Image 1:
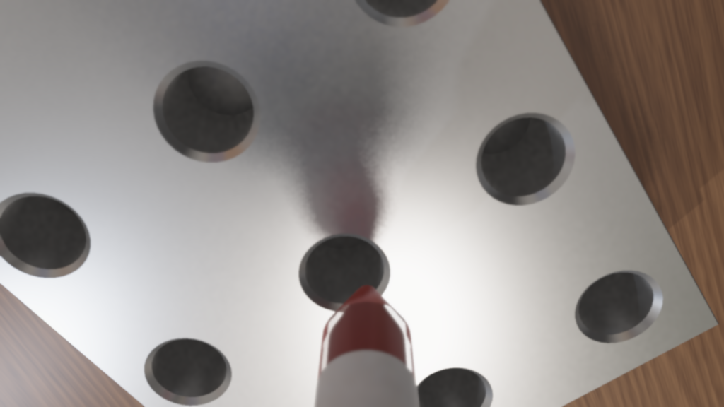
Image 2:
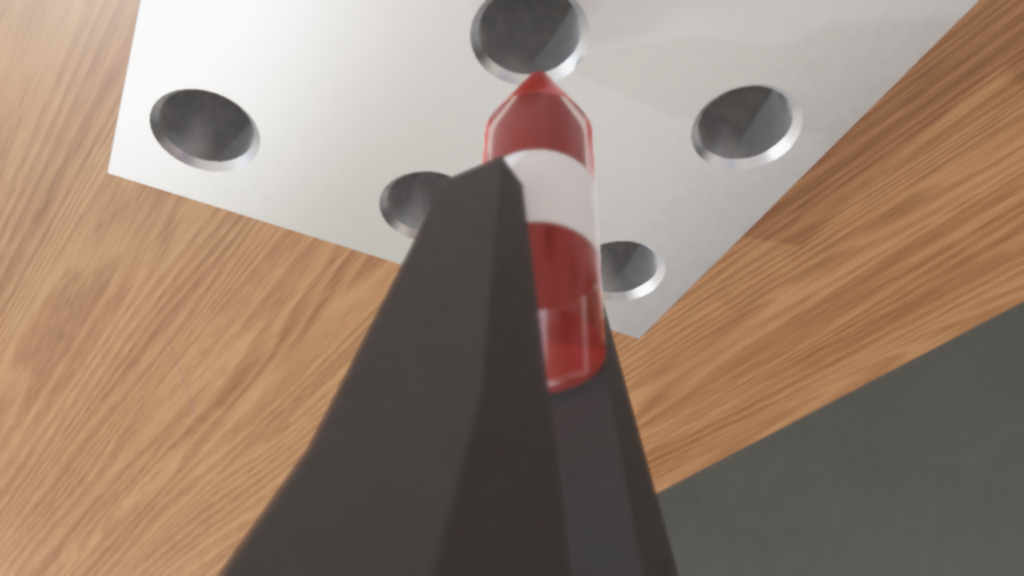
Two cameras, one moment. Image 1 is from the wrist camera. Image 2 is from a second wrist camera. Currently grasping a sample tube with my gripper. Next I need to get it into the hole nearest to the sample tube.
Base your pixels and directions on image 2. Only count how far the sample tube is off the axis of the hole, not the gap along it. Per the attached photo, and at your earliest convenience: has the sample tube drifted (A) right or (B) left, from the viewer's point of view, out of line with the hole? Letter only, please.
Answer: A
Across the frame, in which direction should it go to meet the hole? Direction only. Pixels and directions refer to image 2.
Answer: left
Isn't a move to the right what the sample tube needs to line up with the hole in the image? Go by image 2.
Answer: No
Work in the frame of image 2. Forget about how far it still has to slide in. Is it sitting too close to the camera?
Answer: No
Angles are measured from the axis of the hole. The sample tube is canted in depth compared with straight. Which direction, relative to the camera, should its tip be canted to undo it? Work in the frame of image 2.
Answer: Toward the camera
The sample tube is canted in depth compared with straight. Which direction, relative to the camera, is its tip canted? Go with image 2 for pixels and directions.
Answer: Away from the camera
